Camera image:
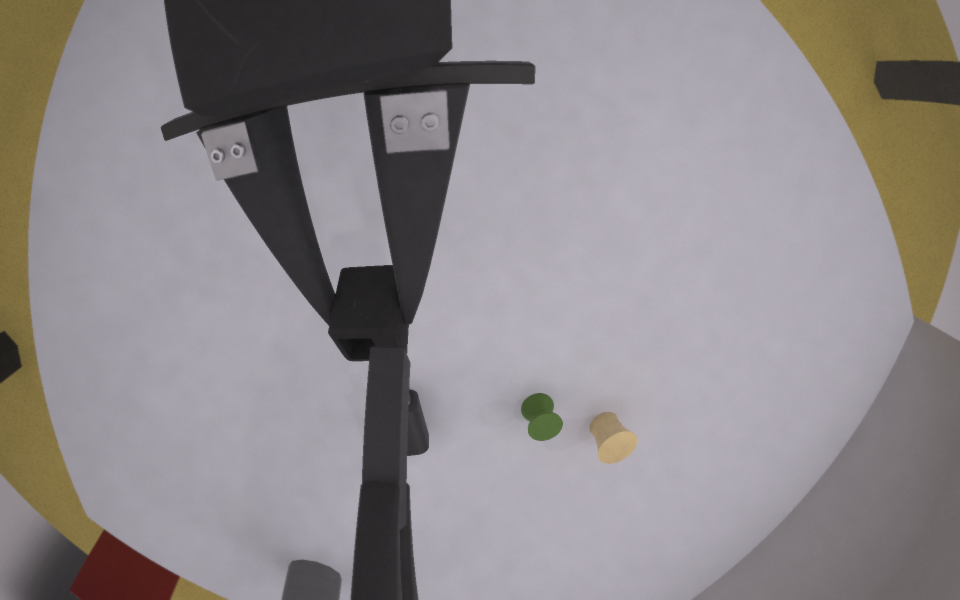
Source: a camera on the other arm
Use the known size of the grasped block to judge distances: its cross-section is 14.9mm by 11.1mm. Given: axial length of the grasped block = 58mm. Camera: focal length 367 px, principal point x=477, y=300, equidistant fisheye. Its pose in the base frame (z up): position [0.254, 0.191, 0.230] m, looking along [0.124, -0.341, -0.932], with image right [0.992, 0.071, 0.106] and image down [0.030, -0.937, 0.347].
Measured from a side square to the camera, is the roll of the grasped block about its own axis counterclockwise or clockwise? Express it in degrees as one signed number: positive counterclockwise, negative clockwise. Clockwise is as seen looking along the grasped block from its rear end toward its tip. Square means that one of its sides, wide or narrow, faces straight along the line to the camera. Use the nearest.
12
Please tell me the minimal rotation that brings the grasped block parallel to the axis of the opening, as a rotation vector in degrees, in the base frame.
[-8, 1, 0]
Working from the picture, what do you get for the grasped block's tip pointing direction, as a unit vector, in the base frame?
[0.01, 0.68, -0.73]
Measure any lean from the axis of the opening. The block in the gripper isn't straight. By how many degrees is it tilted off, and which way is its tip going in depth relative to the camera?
8°, tip toward the camera
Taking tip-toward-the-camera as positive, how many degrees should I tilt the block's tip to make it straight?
-8 degrees
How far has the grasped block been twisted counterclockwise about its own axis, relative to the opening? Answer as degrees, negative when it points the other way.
-2
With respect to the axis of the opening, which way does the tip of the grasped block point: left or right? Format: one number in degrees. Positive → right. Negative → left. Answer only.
-1
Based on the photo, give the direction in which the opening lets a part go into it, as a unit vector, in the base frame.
[0.00, 0.57, -0.82]
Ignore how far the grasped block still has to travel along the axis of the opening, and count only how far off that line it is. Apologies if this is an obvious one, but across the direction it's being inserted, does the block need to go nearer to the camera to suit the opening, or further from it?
further
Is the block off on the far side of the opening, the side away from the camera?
No
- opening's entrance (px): x=360, y=349
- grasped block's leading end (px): x=391, y=353
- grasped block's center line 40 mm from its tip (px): x=385, y=473
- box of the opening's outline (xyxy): [337, 338, 381, 358]
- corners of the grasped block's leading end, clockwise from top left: x=373, y=346, x=402, y=346, x=408, y=359, x=381, y=358
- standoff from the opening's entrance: 12 mm
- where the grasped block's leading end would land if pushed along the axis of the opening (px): x=394, y=323
